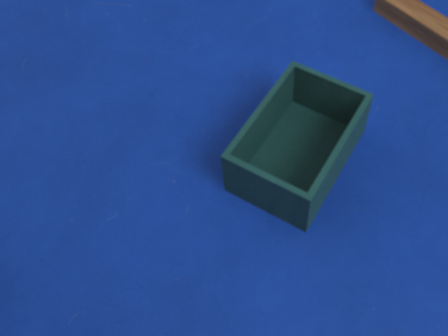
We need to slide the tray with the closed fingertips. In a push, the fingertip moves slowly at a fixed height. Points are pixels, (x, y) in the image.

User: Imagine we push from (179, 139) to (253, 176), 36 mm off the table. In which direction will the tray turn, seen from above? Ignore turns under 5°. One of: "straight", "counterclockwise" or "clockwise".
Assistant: counterclockwise
